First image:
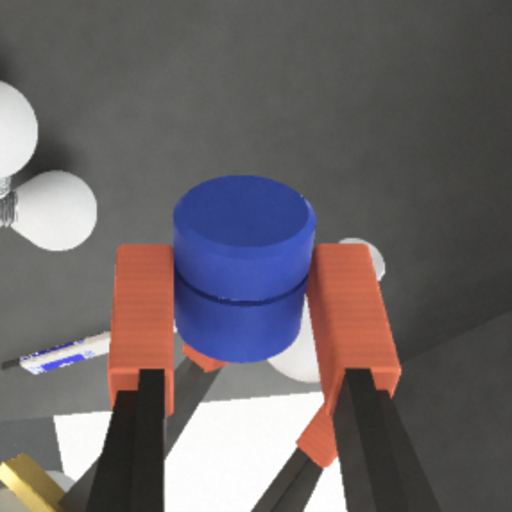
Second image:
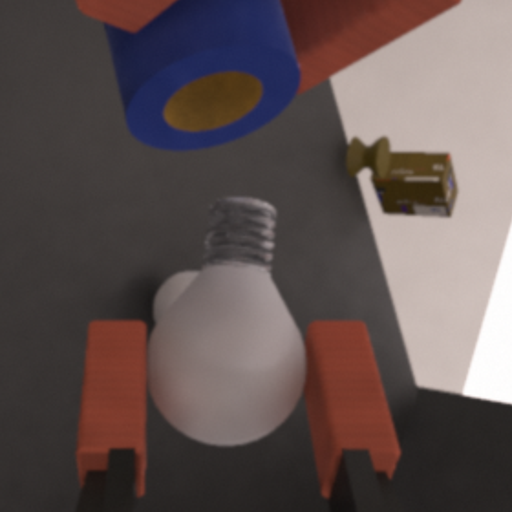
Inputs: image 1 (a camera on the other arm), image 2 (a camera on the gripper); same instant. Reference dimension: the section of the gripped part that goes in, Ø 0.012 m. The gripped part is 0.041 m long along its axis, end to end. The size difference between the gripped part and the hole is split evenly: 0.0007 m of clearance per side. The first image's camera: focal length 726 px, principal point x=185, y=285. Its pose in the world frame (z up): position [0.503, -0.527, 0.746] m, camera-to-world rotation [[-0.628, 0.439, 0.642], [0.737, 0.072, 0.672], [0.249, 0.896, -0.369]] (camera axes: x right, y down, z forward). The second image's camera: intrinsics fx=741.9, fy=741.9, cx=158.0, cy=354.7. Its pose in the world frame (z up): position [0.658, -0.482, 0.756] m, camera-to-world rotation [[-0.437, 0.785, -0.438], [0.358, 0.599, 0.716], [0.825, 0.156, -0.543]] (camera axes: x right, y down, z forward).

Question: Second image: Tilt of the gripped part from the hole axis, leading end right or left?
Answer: Right
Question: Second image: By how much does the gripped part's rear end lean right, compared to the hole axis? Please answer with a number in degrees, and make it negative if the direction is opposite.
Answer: -20
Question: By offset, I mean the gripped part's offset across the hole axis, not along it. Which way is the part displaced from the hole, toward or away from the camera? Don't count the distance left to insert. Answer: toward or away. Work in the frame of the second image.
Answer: away
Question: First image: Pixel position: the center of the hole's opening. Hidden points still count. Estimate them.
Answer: x=237, y=316
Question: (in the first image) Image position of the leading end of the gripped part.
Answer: x=359, y=259
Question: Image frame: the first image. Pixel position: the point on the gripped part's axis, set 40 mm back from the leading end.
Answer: x=294, y=349
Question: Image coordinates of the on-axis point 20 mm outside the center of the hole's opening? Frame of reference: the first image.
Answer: x=232, y=389
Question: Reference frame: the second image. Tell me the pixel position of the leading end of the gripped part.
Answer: x=243, y=209
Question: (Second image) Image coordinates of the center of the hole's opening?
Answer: x=213, y=103
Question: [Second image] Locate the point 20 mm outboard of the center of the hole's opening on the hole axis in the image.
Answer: x=249, y=242
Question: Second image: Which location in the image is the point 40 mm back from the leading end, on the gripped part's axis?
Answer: x=216, y=438
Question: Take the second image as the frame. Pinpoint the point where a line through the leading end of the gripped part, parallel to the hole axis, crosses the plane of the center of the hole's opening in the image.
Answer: x=240, y=199
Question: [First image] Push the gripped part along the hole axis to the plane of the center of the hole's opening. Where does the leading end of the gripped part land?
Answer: x=361, y=251
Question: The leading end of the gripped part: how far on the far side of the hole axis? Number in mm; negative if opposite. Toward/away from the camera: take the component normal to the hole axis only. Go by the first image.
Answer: 25
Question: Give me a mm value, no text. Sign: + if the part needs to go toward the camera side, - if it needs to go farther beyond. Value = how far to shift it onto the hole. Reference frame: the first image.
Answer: 25
